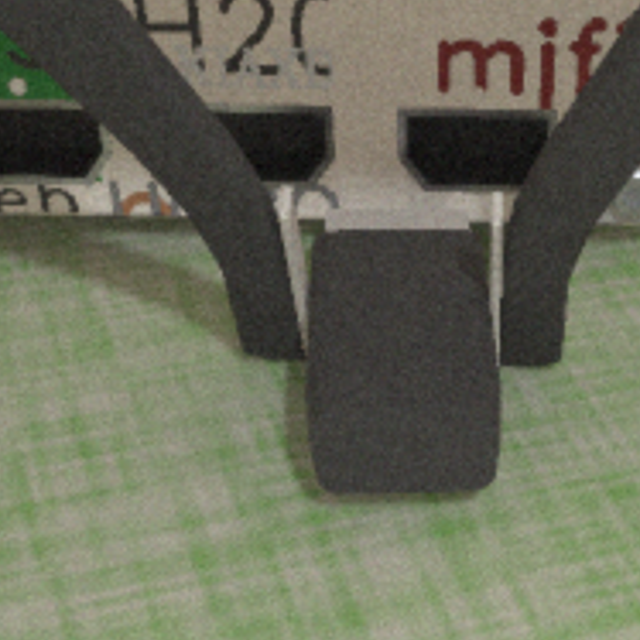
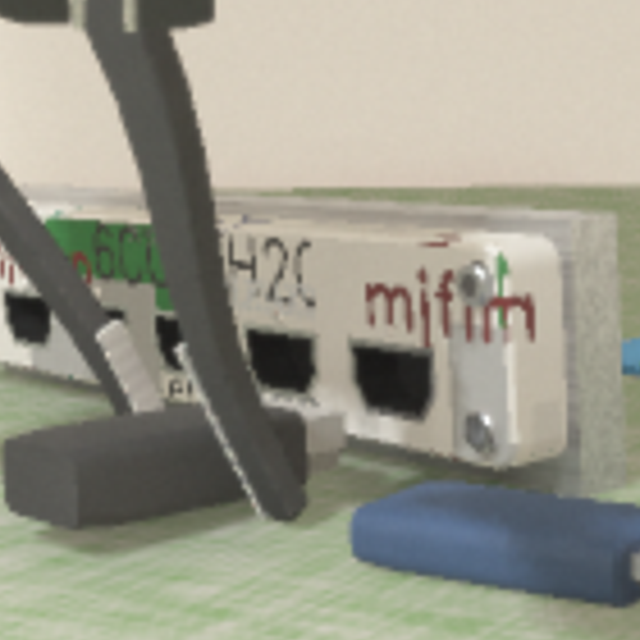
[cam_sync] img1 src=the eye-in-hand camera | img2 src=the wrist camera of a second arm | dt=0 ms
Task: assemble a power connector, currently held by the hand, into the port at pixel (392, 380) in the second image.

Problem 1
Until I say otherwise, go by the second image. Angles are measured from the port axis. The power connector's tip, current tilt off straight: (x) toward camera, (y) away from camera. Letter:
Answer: y
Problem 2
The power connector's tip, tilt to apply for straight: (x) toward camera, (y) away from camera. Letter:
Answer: x
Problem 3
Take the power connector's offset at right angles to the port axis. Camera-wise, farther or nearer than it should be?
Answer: Farther
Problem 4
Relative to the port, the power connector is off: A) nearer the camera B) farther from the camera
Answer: B
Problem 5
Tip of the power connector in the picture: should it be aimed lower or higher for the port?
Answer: higher
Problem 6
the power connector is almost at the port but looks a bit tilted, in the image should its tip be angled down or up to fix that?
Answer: its tip should be angled up.
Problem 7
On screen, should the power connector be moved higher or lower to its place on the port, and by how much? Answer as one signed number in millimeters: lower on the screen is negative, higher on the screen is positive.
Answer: +5.2 mm
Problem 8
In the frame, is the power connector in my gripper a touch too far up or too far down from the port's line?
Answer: down
